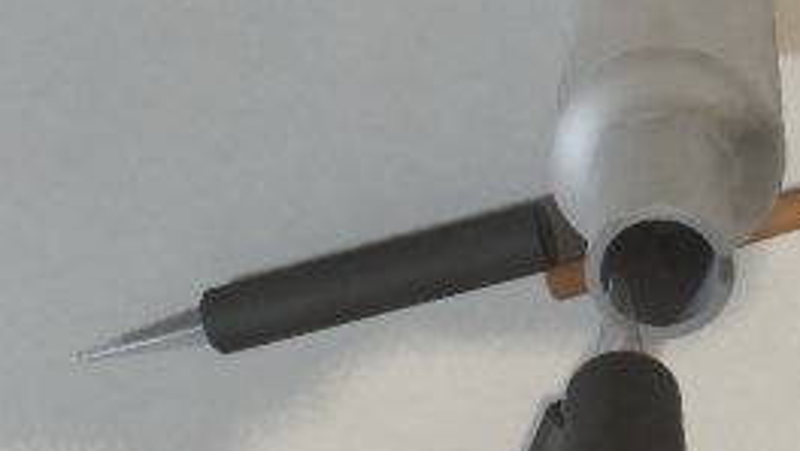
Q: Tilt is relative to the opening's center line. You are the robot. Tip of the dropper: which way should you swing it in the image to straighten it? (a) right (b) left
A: a

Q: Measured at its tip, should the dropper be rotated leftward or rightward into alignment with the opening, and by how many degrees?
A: Rightward, 3.7°

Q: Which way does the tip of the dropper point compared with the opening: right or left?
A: Left

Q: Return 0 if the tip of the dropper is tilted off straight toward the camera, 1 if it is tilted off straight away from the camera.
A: 0

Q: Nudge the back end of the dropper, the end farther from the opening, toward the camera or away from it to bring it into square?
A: Toward the camera

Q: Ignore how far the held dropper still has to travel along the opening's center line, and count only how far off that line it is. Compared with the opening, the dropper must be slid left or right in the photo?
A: Right

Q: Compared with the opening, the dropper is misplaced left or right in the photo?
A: Left

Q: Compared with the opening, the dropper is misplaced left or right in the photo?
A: Left

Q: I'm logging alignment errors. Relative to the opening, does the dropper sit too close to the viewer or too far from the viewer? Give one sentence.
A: It sits too far from the viewer.

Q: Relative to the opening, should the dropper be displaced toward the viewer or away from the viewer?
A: Toward the viewer
